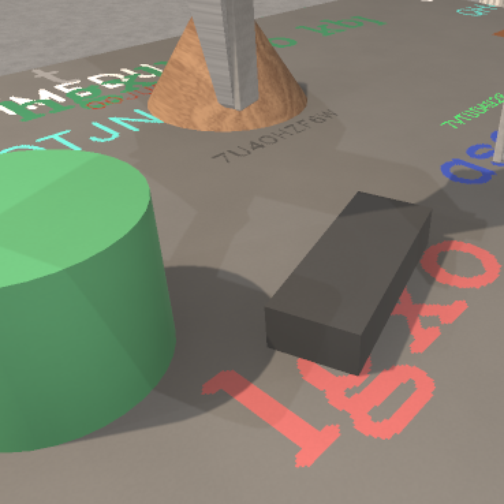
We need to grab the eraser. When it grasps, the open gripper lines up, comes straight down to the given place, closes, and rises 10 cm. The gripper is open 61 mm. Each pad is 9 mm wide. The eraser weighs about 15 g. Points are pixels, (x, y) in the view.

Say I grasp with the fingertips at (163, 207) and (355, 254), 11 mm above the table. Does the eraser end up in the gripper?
No.
